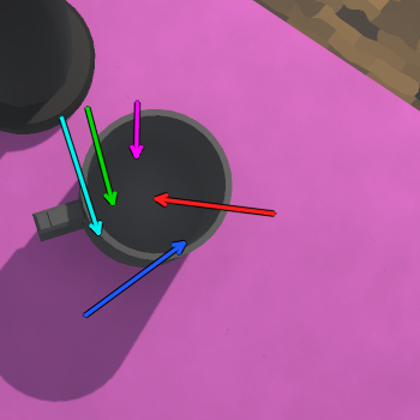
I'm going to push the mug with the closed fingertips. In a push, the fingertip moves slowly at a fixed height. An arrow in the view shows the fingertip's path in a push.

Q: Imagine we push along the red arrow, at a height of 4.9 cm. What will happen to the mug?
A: It slides along with almost no turn.
